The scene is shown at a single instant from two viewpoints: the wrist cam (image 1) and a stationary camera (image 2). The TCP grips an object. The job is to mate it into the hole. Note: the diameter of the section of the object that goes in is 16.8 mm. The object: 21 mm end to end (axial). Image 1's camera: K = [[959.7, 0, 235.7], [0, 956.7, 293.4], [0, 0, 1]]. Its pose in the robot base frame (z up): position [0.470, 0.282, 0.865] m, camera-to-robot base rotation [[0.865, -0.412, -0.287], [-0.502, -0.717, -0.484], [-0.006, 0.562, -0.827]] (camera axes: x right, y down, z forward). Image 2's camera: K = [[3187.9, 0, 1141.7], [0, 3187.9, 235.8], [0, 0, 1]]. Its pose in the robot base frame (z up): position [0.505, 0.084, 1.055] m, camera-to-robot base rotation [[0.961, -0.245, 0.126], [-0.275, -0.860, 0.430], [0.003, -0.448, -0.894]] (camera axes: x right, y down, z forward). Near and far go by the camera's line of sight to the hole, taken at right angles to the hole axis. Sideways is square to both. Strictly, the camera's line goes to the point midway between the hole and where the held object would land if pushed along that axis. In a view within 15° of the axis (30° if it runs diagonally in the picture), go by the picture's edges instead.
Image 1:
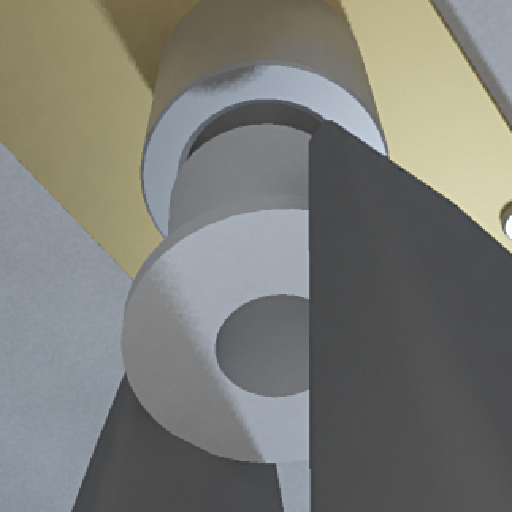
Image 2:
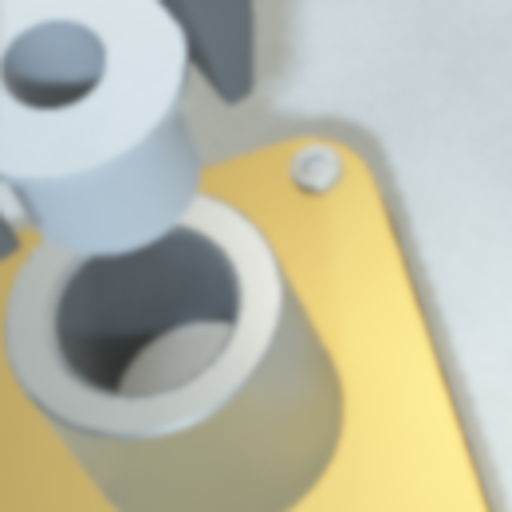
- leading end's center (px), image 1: x=262, y=210
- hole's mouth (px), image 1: x=265, y=181
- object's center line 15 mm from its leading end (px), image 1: x=273, y=303
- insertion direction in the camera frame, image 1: [0.01, -0.56, 0.83]
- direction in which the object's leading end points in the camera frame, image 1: [-0.03, -0.55, 0.84]
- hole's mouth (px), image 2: x=143, y=309
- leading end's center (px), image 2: x=110, y=175
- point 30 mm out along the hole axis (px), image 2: x=50, y=165
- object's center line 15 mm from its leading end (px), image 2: x=70, y=96
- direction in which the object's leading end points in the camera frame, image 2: [-0.05, 0.45, 0.89]
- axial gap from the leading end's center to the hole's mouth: 17.0 mm
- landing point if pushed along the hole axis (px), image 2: x=159, y=255
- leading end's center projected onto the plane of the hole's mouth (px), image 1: x=259, y=131
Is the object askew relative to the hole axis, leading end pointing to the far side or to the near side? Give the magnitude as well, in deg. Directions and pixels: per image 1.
far side, 1 degree
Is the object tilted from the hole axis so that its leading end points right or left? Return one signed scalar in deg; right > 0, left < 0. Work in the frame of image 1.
-2
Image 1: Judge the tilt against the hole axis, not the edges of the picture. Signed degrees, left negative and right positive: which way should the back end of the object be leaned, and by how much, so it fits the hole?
-2°
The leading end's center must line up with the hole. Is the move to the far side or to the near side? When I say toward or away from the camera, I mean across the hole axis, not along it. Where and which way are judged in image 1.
far side
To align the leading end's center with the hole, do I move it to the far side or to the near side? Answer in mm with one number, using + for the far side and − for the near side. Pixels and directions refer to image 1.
+5.9
